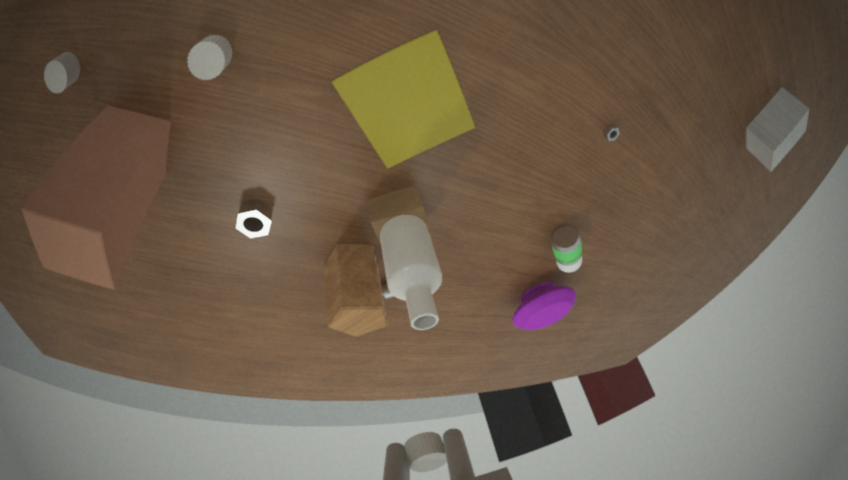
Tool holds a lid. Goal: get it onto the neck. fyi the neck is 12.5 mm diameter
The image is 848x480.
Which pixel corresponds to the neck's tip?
(425, 322)
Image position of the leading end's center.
(422, 442)
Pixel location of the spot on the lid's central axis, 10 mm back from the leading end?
(428, 460)
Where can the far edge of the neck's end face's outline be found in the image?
(426, 329)
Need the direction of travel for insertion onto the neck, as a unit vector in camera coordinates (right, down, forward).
[-0.20, -0.66, 0.73]
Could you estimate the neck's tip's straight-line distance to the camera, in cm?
14.9 cm
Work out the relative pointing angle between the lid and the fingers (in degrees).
28°
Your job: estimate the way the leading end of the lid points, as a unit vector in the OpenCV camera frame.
[-0.26, -0.39, 0.88]
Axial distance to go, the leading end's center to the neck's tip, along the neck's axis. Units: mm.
45.2 mm
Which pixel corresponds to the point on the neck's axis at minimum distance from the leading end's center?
(449, 418)
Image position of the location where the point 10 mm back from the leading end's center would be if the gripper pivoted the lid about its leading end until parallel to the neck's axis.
(427, 462)
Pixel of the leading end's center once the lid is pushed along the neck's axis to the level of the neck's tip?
(405, 358)
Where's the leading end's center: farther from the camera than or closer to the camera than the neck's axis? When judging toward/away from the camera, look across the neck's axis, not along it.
Farther
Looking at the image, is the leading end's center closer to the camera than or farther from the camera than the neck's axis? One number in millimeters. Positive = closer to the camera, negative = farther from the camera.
-30.5
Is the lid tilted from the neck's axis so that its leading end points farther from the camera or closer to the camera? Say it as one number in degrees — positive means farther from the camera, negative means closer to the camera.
17
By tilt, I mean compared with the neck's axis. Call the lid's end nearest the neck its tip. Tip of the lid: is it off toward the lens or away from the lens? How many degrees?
Away from the lens, 17°
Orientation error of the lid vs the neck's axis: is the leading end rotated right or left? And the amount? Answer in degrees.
Left, 6°
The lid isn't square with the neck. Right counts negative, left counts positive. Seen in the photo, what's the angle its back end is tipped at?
-6°
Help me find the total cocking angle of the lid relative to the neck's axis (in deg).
18°
